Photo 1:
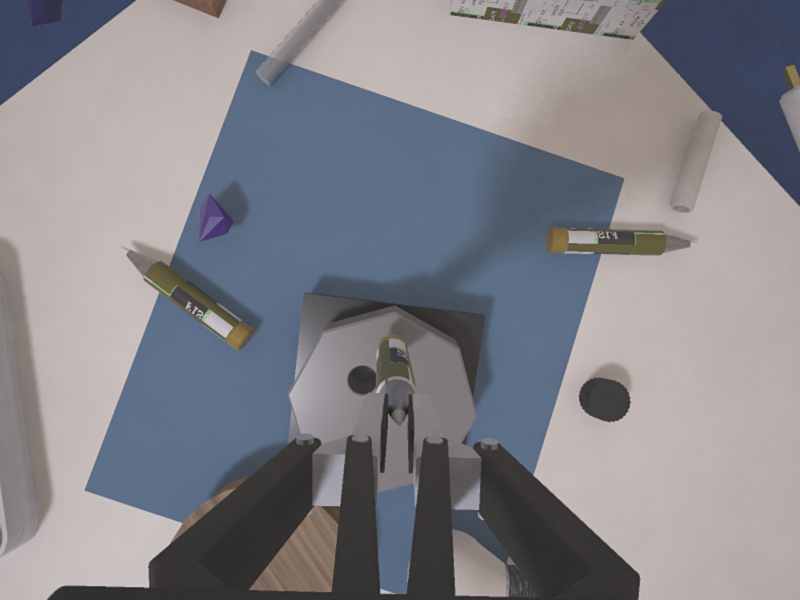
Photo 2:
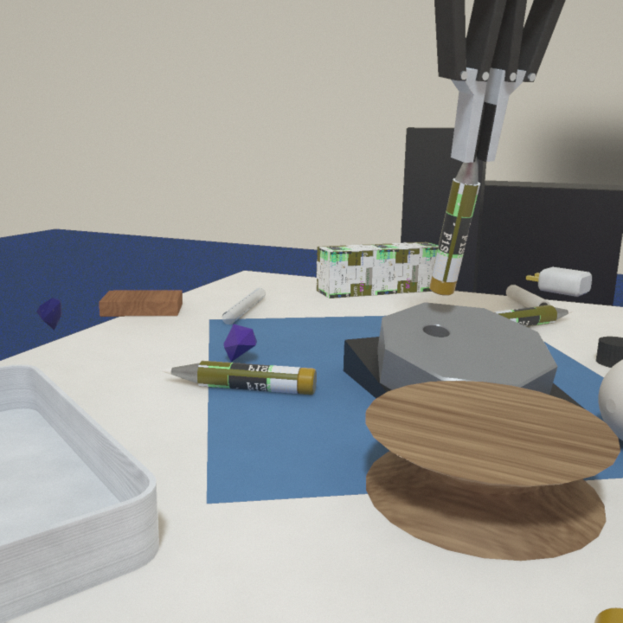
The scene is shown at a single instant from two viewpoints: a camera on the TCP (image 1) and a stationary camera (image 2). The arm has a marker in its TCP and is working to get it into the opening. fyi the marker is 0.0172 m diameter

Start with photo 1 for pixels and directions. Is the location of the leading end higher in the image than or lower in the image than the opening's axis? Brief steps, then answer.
Leading end at (392, 349), opening at (362, 380)
Gap along the axis ≈ 16.5 mm
Pushed straight in, it lands at (392, 342)
Its miss has a component of 37.5 px up in the image
Scale that way ≈ 1.64 px/mm
Offset = 37.5 / 1.64 = 22.9 mm
So: higher

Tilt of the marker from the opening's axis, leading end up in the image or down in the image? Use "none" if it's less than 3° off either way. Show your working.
Leading end at (392, 349)
50 mm back along its center line: (394, 376)
If it were straight, that would be at (391, 374)
The difference has a component of 2.0 px down in the image
At about 2.12 px/mm, that's 2.0 / 2.12 = 0.9 mm
Its back end leans asin(0.9 / 50) = 1° that way, so its leading end points up in the image
So: none

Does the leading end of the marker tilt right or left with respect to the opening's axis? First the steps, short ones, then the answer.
Leading end at (392, 349)
50 mm back along its center line: (394, 376)
If it were straight, that would be at (391, 374)
The difference has a component of 3.4 px right
At about 2.18 px/mm, that's 3.4 / 2.18 = 1.6 mm
Its back end leans asin(1.6 / 50) = 2° that way, so its leading end points left
So: left
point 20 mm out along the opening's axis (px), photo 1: (360, 390)
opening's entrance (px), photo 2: (436, 330)
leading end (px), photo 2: (441, 290)
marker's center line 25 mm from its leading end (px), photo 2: (449, 257)
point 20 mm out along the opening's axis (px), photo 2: (441, 303)
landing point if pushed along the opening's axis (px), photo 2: (437, 312)

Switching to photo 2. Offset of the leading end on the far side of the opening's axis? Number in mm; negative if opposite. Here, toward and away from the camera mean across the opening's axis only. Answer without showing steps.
28.9

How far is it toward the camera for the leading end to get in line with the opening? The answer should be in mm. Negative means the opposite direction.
28.9
